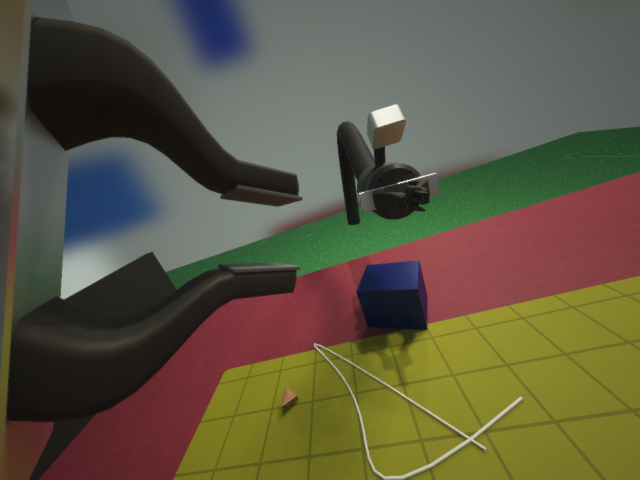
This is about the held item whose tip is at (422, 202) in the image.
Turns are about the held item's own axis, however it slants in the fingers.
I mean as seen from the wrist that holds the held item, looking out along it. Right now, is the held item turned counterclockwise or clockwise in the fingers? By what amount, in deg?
Counterclockwise, 18 degrees
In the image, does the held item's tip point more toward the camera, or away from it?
Toward
